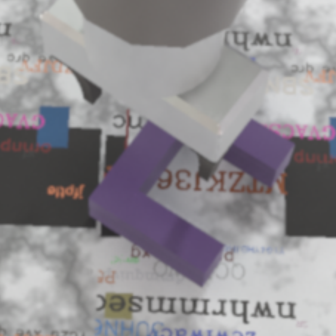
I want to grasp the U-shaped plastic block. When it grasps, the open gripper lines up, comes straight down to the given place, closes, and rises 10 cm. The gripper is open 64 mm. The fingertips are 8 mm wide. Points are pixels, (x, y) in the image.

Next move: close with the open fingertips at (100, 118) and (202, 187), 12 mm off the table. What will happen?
It's held firmly, and lifts cleanly.
